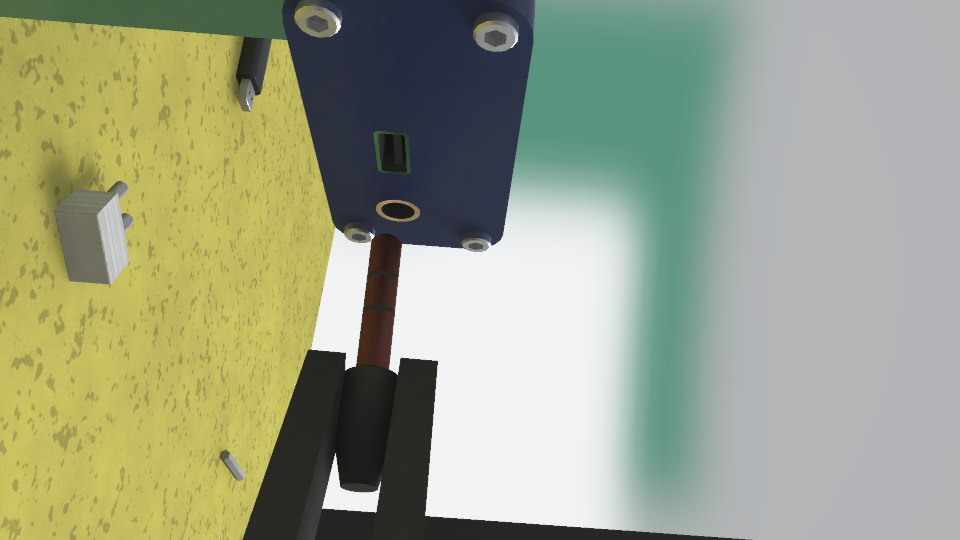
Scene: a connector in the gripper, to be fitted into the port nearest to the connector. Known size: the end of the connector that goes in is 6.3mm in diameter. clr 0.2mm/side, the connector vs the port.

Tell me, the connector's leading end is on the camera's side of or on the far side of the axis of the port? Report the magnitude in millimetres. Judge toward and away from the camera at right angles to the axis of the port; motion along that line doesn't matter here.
far side, 6.6 mm
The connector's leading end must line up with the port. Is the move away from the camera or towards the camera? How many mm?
towards, 6.6 mm
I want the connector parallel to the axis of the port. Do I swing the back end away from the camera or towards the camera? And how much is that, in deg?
away, 4°
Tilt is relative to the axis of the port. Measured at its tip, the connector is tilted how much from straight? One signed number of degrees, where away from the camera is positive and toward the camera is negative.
+4°
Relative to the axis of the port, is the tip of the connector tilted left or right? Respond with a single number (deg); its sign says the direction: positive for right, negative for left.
-1
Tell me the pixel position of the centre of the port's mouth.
(398, 210)
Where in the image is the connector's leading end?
(387, 239)
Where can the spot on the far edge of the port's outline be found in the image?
(396, 218)
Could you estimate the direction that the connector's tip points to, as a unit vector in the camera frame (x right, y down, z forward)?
[0.04, -0.88, 0.47]
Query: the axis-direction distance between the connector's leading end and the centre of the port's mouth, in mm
3.4 mm
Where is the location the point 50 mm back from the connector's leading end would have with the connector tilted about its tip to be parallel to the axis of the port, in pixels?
(356, 484)
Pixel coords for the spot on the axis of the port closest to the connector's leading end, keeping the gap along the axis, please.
(396, 225)
